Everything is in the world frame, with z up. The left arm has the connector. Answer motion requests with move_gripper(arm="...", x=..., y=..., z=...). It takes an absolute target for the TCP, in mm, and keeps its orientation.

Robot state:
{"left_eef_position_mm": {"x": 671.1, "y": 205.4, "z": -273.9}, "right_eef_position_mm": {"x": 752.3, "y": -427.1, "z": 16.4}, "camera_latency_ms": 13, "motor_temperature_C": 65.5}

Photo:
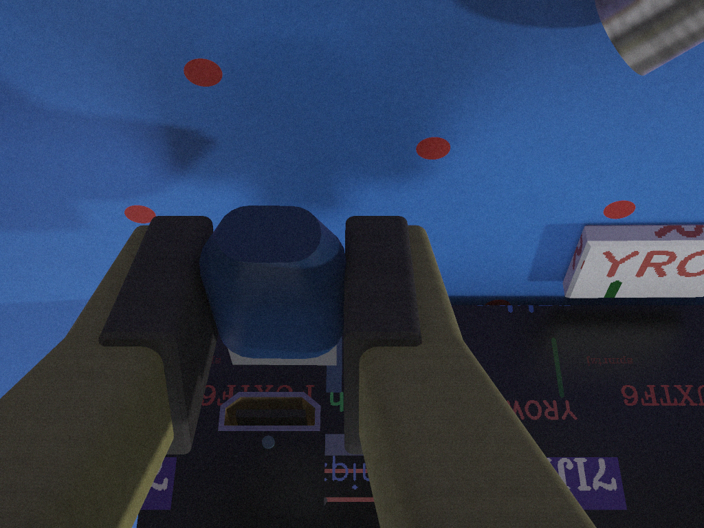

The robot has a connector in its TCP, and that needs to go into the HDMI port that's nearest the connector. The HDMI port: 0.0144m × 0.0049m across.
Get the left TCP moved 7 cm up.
move_gripper(arm="left", x=671.1, y=205.4, z=-203.9)
